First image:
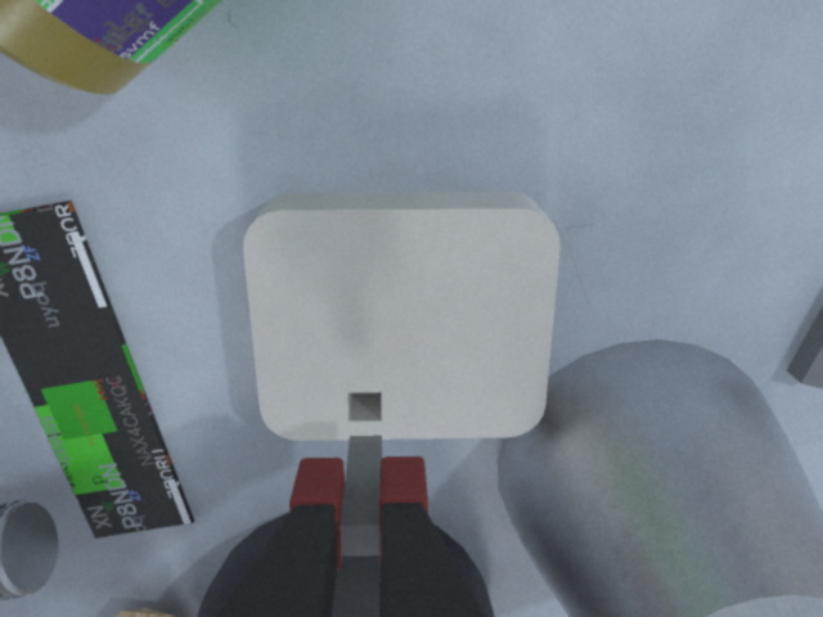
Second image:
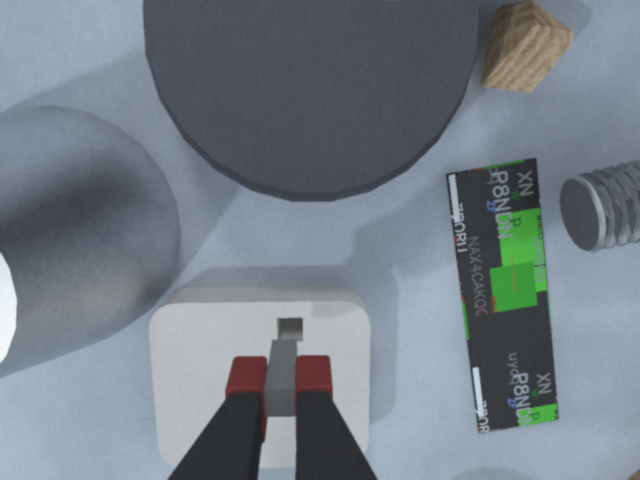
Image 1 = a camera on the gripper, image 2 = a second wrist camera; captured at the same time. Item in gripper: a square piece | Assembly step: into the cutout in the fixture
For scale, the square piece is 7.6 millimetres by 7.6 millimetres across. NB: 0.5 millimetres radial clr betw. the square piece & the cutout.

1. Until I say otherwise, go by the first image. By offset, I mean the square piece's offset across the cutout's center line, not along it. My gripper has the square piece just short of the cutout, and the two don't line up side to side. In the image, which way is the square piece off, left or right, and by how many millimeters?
Right, 1 mm
